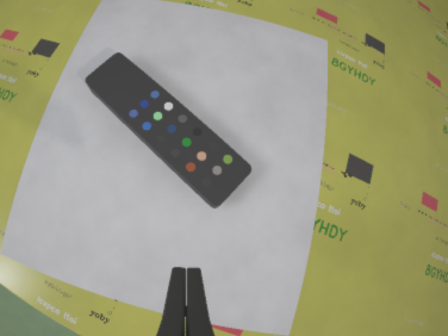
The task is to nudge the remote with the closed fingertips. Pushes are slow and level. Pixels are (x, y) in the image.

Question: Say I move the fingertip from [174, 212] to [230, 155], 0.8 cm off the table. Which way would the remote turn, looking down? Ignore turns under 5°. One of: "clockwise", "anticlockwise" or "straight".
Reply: anticlockwise
